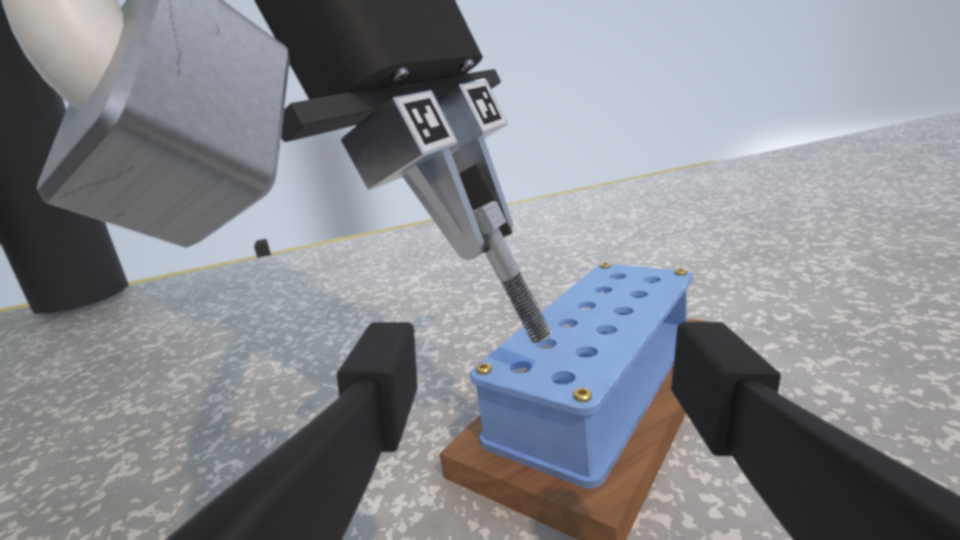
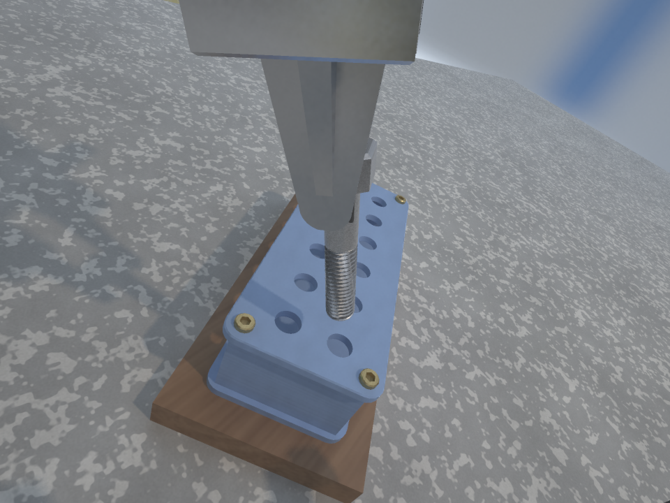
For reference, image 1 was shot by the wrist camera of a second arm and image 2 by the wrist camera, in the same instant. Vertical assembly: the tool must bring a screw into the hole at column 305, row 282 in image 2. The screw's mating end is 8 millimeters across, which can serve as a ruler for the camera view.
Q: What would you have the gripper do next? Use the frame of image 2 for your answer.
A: Tilt the screw's top 20° right and 7° farther from the camera, pivoting on its leading end. Move the screw 13 mm left and 20 mm farther from the camera. Then push it straight in.
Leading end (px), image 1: (542, 337)
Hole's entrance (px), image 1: (546, 343)
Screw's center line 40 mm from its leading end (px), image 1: (487, 232)
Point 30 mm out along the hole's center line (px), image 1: (538, 272)
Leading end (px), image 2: (340, 310)
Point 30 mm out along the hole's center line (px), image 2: (338, 213)
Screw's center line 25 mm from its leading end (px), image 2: (341, 238)
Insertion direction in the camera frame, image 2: [-0.37, 0.71, 0.61]
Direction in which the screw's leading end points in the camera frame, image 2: [0.00, 0.76, 0.66]
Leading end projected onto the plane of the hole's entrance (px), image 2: (321, 341)
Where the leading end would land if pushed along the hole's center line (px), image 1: (546, 376)
